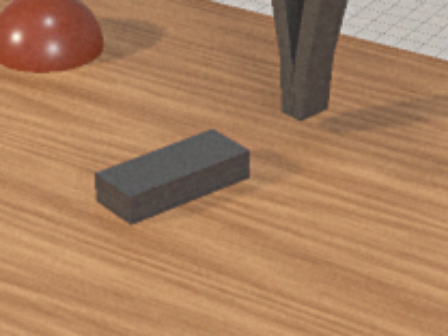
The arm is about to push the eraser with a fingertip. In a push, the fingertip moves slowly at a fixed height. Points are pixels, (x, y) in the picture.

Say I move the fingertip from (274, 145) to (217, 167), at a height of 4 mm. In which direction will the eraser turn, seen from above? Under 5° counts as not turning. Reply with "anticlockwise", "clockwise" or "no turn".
no turn

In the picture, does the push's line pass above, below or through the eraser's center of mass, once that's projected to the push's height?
Through it

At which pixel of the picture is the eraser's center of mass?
(173, 175)

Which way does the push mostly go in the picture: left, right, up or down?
left
